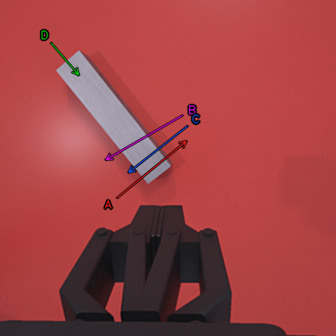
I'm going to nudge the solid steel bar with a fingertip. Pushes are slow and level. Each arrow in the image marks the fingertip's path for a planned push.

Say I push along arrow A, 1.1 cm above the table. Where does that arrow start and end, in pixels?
From [117, 197] to [186, 141]

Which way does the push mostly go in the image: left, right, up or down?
right

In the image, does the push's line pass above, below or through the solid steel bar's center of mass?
Below it

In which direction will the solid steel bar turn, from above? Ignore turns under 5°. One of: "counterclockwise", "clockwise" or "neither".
counterclockwise
